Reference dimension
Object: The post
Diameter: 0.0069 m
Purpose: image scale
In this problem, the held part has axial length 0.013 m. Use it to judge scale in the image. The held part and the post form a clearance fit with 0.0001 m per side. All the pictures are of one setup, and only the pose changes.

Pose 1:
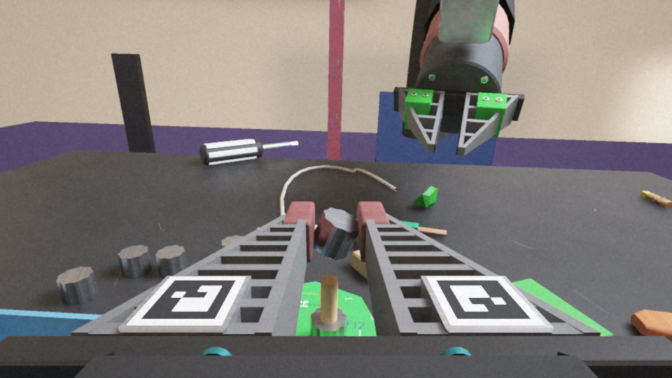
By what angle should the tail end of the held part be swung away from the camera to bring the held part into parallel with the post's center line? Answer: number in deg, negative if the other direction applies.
4
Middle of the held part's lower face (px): (328,247)
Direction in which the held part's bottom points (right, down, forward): [-0.39, 0.84, 0.37]

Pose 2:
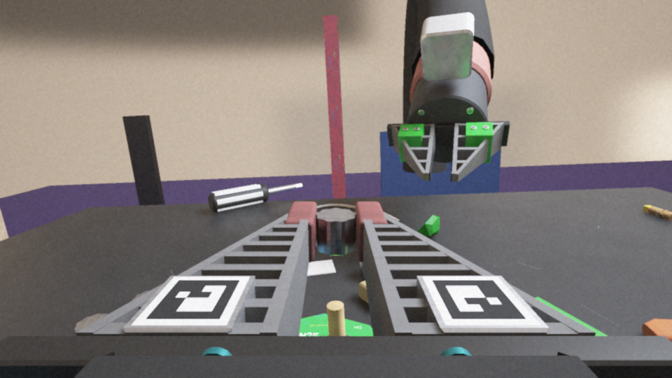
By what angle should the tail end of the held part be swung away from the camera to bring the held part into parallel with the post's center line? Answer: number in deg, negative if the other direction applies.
2
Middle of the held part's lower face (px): (335,247)
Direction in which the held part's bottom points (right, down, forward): [0.00, 0.97, 0.26]

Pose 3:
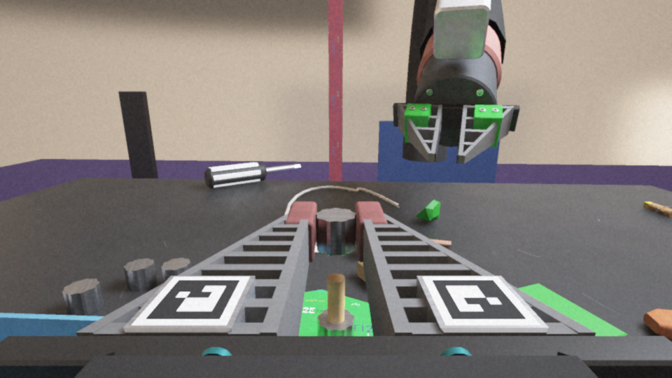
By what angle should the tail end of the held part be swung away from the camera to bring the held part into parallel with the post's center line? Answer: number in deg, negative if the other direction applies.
0
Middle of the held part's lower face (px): (335,247)
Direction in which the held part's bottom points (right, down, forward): [0.00, 0.97, 0.26]

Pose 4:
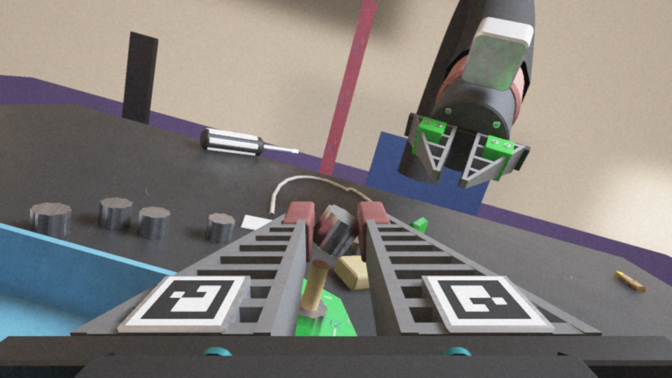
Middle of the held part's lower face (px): (326,244)
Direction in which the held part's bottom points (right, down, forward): [-0.55, 0.80, 0.23]

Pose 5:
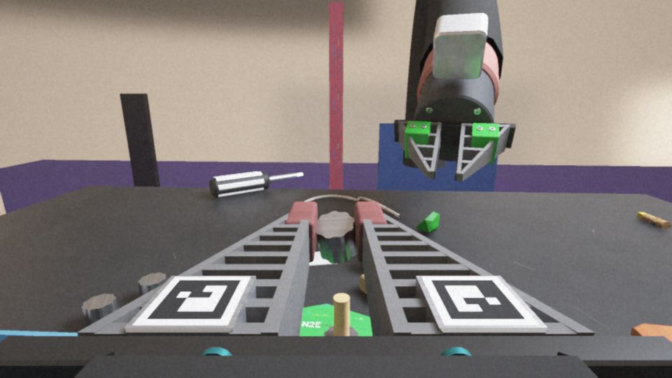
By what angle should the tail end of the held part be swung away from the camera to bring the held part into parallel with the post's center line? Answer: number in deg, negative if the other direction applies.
20
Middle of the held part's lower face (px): (338,249)
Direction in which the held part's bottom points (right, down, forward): [0.13, 0.82, 0.56]
